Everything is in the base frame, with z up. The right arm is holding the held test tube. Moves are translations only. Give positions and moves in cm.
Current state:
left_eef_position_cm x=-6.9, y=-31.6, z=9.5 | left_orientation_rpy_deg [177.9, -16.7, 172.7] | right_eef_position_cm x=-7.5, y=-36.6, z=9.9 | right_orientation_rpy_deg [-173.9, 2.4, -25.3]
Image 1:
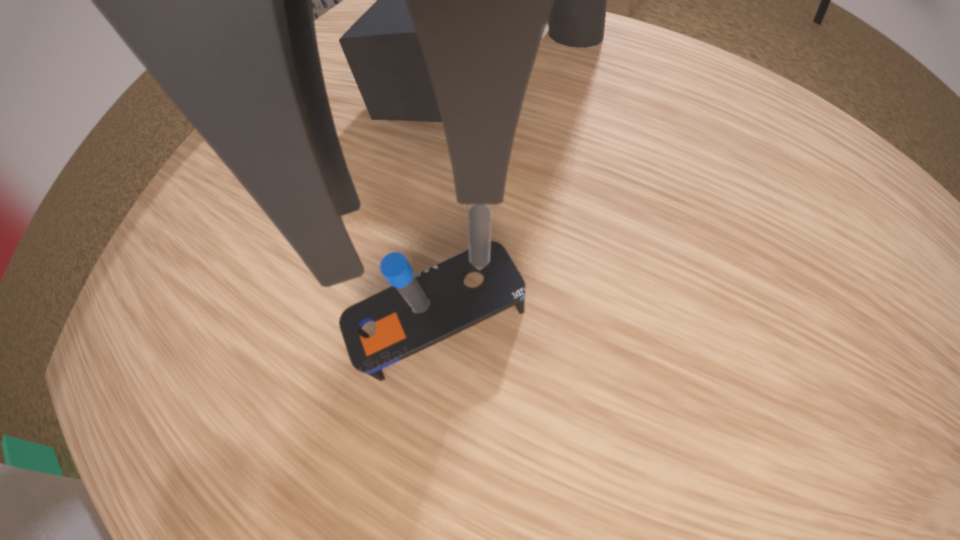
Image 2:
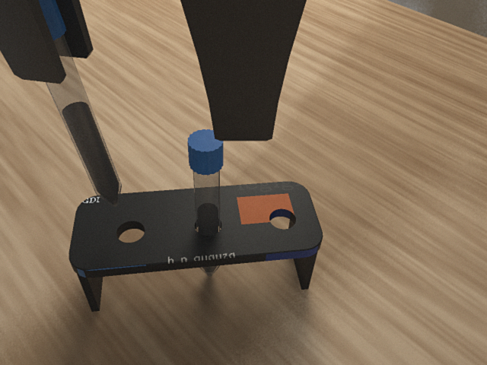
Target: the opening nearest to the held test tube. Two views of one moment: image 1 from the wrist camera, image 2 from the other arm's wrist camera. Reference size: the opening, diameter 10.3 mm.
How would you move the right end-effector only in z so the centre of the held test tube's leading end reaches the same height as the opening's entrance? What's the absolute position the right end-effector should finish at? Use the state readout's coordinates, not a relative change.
x=-7.5, y=-36.6, z=8.7
